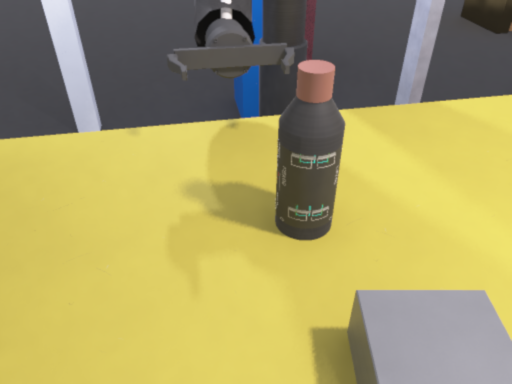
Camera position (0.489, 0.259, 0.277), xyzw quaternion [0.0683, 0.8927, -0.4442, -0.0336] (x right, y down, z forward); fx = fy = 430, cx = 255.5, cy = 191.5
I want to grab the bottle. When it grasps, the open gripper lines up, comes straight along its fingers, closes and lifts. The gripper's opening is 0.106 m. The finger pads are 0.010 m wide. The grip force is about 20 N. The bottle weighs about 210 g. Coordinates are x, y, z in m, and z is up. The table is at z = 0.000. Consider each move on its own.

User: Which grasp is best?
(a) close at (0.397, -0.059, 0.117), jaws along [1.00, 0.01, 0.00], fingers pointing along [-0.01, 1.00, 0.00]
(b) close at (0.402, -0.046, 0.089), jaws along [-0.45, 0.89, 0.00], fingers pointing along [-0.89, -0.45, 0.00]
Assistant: (b)
